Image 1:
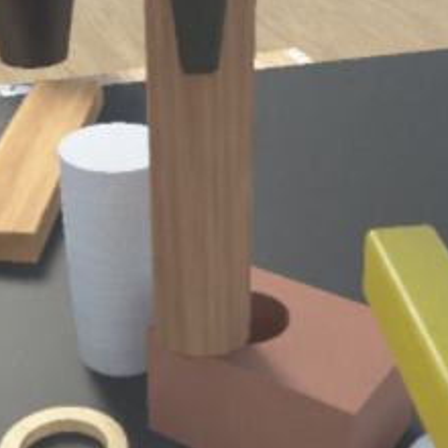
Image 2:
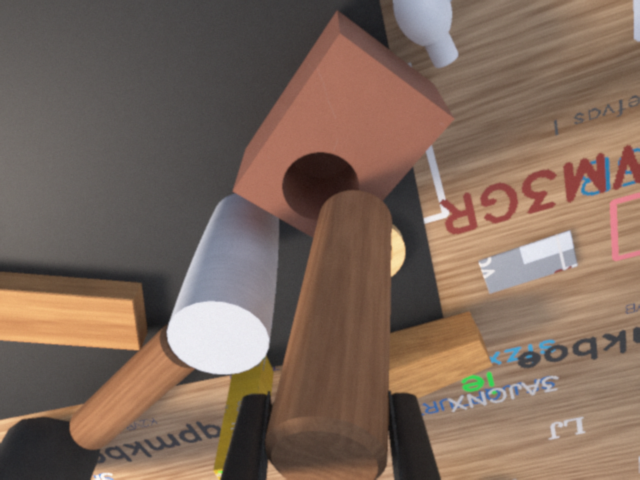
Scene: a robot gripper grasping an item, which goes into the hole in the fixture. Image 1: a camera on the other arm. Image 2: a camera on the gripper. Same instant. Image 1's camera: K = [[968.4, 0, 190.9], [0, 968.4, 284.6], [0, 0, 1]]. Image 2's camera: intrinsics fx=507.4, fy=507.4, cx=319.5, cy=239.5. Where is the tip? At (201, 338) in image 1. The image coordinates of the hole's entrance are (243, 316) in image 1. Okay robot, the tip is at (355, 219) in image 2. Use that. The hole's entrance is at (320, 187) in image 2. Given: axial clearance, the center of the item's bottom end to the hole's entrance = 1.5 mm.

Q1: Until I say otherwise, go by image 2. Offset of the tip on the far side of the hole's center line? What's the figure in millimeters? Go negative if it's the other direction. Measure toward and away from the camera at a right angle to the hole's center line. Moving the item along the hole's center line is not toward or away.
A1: 13.4
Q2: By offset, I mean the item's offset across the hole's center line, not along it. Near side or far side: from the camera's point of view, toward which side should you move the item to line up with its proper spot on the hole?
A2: Near side
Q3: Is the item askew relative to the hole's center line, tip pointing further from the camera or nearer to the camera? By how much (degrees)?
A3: 0.2° nearer
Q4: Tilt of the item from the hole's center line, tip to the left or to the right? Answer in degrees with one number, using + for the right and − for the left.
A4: 6.9
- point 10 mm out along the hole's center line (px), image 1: (244, 287)
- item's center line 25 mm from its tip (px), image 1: (201, 258)
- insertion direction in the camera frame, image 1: [0.00, 0.84, 0.54]
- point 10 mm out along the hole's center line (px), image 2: (320, 201)
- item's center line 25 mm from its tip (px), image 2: (350, 259)
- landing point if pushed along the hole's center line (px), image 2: (355, 217)
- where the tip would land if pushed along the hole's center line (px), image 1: (201, 342)
